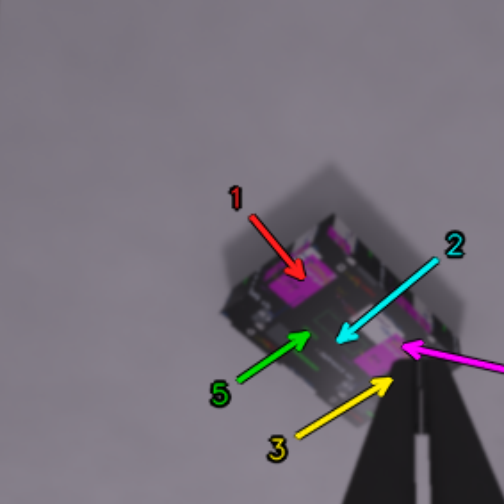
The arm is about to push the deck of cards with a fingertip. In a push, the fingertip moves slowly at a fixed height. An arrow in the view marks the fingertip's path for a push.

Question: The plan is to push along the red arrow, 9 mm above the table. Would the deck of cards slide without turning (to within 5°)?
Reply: Yes.
